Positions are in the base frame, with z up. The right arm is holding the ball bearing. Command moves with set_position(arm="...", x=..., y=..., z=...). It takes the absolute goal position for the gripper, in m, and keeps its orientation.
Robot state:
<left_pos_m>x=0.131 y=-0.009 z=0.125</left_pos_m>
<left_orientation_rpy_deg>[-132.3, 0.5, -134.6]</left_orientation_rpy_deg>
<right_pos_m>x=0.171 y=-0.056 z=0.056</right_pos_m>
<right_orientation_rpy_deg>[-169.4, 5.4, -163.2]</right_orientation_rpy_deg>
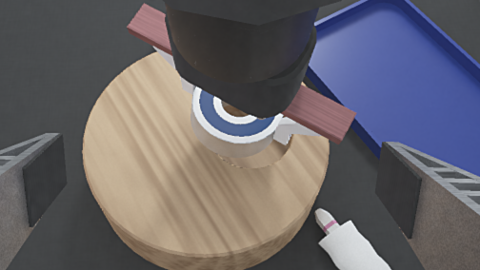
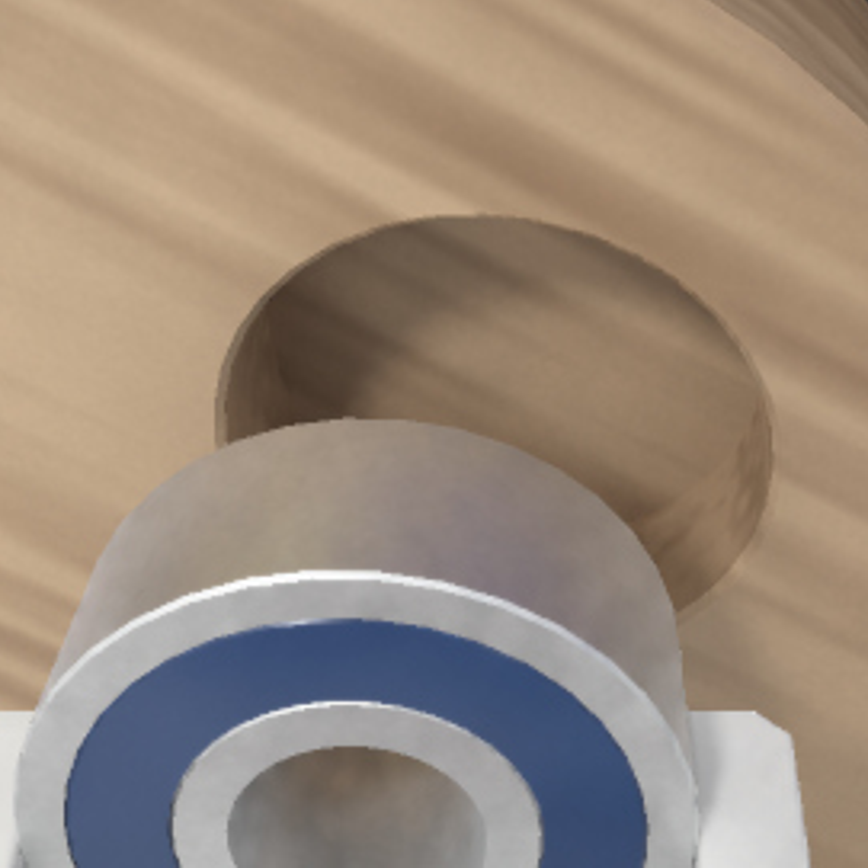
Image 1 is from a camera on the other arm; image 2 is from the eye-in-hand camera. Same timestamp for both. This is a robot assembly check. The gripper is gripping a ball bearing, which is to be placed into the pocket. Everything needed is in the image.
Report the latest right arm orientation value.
[-169.4, 5.4, -163.2]

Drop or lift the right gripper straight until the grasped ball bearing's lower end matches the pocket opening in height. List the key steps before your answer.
Now at x=0.171 y=-0.056 z=0.056
Move by x=0.000 y=0.000 z=-0.015
x: 0.171 + 0.000 = 0.171
y: -0.056 + 0.000 = -0.056
z: 0.056 - 0.015 = 0.041
Answer: set_position(arm="right", x=0.171, y=-0.056, z=0.041)
